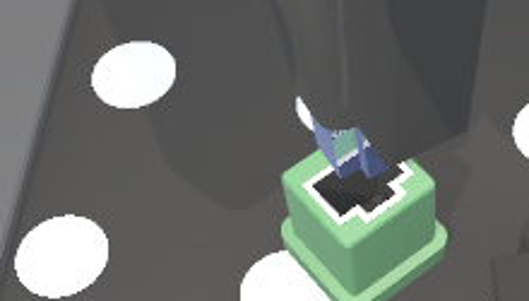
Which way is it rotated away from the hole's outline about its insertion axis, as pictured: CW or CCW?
CW
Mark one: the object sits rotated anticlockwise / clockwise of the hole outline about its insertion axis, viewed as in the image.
clockwise
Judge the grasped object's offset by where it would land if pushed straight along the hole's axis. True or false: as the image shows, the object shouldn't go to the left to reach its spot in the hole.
False
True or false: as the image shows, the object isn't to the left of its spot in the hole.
True
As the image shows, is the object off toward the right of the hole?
Yes
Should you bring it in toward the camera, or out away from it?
Out away from it
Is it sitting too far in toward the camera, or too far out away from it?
Too far in toward the camera
